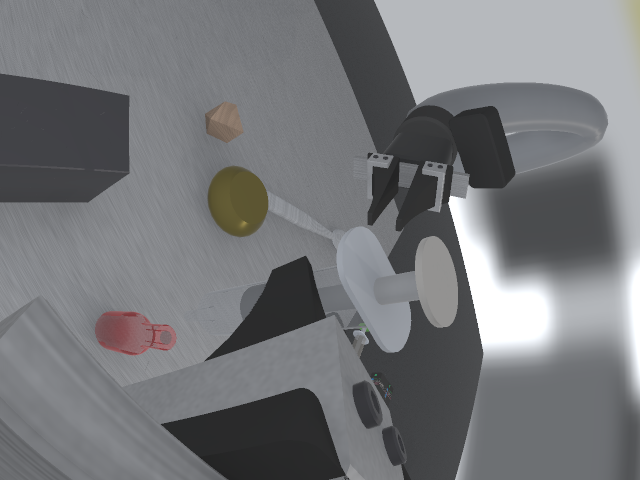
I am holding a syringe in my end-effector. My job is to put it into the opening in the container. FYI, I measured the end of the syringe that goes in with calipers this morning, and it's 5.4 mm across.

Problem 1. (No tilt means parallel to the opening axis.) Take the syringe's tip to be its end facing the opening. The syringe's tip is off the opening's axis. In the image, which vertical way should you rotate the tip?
Up

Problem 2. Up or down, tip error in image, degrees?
Down 3°

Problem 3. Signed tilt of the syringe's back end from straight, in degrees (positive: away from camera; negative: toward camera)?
-6°

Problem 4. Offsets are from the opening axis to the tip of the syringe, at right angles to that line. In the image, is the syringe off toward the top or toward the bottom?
Top

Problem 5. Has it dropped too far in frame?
No

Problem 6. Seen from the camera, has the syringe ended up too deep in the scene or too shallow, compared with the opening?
Too shallow

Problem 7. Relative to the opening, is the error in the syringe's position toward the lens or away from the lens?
Toward the lens
